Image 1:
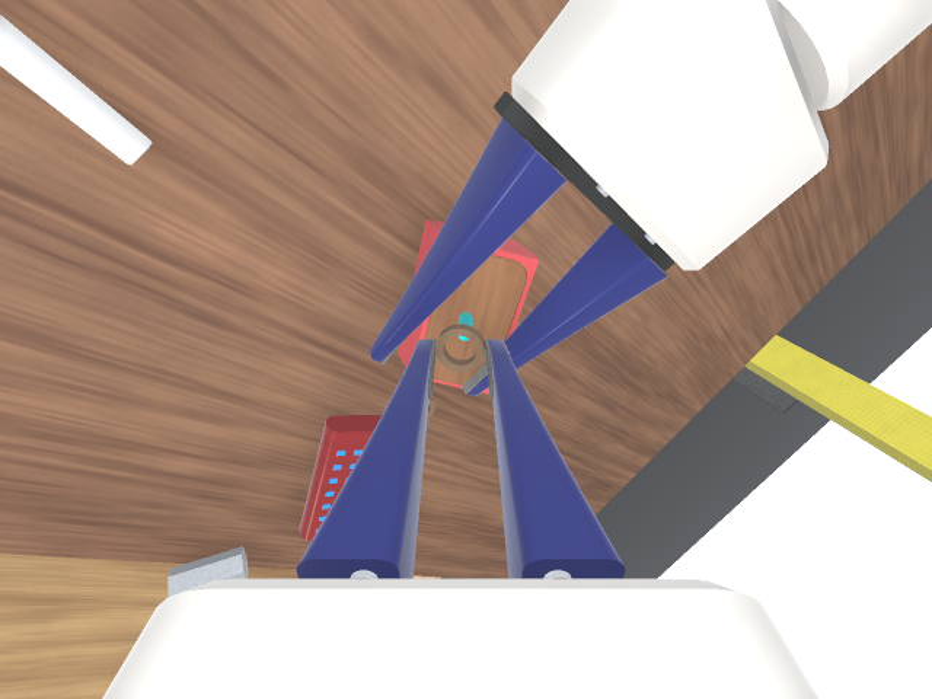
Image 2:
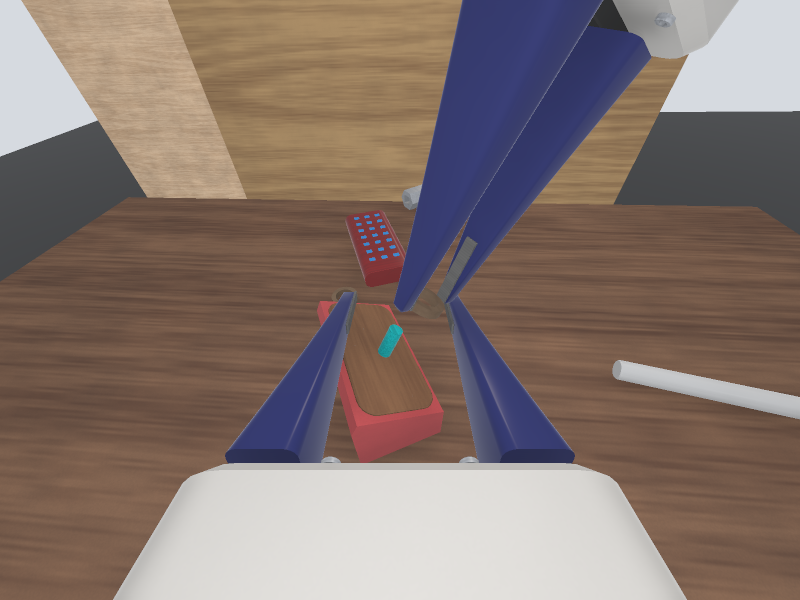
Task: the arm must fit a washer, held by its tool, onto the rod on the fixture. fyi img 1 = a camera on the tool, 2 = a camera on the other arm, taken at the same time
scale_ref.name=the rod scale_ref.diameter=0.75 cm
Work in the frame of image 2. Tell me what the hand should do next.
Swing the washer's back end 3 deg to the left and 5 deg toward the viewer, pivoting on its leading end. Move the washer 4.7 mm to the left. Then slide it straight on.
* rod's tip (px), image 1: (465, 333)
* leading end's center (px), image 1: (461, 345)
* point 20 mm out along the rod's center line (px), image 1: (464, 353)
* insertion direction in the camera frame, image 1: [0.02, -0.48, 0.88]
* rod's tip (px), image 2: (396, 329)
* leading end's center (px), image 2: (420, 304)
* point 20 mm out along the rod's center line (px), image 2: (411, 300)
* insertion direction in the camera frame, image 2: [-0.38, 0.76, 0.53]
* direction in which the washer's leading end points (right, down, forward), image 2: [-0.46, 0.77, 0.45]
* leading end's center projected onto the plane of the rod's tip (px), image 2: (403, 335)
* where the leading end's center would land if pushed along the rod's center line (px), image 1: (462, 325)
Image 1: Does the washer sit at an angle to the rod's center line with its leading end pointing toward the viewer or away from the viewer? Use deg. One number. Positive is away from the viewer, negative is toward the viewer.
0
